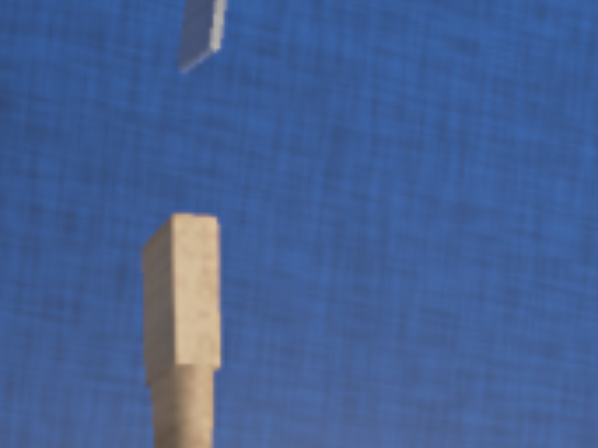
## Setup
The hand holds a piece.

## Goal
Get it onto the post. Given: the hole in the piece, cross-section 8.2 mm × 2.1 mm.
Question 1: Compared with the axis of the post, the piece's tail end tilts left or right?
right

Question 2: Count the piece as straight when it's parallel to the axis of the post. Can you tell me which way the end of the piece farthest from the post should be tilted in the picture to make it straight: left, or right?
Left

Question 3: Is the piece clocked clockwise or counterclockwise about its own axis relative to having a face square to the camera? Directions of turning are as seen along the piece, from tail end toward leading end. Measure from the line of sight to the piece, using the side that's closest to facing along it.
clockwise

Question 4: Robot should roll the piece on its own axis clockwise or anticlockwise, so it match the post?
clockwise

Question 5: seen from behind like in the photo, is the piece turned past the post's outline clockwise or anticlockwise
anticlockwise

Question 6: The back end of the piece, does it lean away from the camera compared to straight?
Yes

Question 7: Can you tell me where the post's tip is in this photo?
(197, 61)

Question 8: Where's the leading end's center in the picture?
(178, 231)

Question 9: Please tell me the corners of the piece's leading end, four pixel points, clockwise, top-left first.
(172, 211), (218, 215), (184, 248), (141, 245)

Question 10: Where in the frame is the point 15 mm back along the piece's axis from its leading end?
(180, 348)

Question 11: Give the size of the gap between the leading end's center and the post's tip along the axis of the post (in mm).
22.8

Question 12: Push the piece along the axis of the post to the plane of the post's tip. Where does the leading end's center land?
(199, 61)

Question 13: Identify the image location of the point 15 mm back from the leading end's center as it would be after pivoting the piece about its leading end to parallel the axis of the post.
(164, 345)
